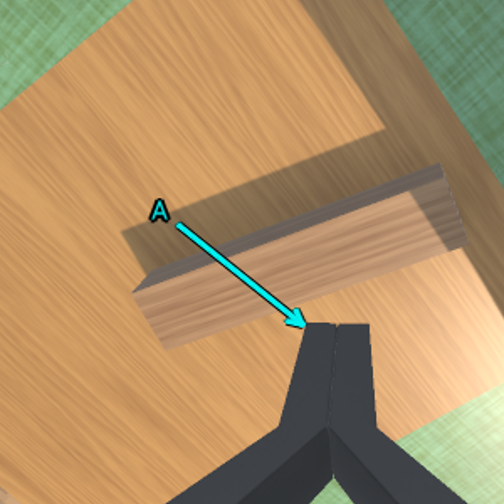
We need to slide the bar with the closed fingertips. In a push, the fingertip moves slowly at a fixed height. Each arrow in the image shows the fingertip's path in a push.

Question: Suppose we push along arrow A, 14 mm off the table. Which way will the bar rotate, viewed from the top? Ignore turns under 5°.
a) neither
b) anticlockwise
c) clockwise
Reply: b
